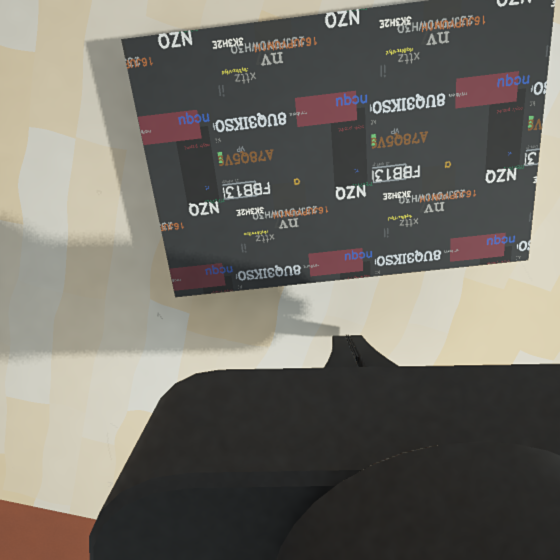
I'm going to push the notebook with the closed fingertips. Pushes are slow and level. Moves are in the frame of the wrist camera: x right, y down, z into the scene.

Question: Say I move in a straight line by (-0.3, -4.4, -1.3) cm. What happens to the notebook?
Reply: It slides along with almost no turn.

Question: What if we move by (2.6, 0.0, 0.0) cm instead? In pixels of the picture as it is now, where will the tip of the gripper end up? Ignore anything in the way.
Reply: (408, 339)
